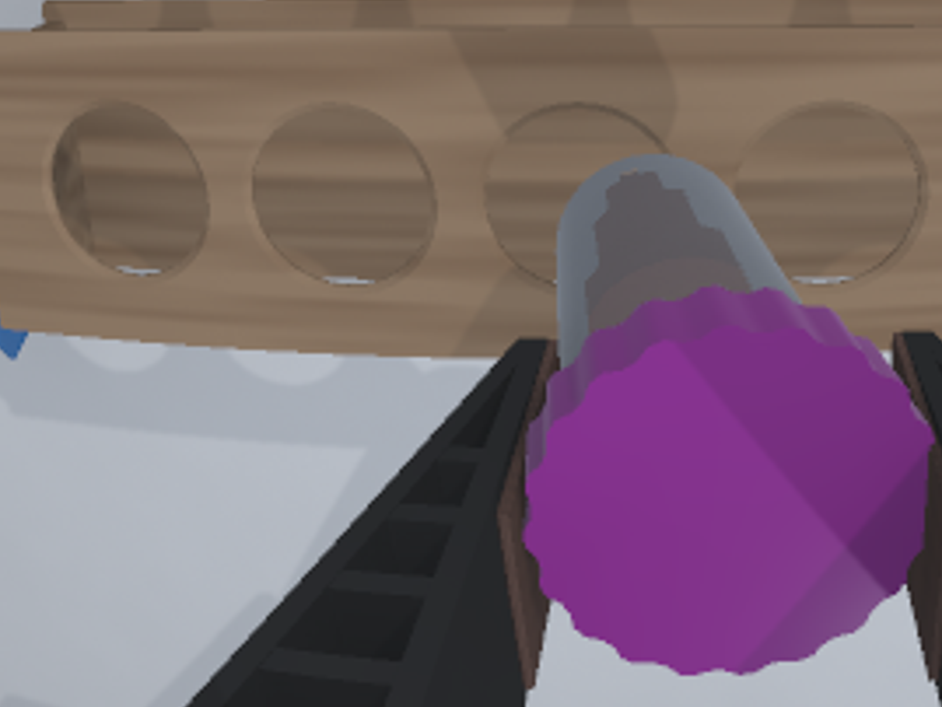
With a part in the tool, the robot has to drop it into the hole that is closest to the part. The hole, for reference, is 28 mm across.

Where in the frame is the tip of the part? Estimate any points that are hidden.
(651, 245)

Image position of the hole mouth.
(580, 203)

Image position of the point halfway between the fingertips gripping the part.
(726, 419)

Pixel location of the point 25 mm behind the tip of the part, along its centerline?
(673, 314)

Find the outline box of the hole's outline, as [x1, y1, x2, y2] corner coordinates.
[484, 111, 675, 291]

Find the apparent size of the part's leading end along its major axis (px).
172

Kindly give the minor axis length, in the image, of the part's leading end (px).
161

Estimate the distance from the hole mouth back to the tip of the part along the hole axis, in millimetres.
16

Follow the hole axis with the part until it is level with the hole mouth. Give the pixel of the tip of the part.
(650, 204)

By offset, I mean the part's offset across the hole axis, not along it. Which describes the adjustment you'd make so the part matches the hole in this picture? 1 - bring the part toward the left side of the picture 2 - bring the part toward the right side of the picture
1

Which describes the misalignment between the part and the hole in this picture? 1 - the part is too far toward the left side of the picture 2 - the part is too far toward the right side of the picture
2

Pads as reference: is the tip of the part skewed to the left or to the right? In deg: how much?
9 degrees left

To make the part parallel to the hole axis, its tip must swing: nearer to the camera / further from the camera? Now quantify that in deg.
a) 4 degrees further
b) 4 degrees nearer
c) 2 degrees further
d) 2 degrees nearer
b

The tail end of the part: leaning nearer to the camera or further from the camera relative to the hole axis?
Nearer

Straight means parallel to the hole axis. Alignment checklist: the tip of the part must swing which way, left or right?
right
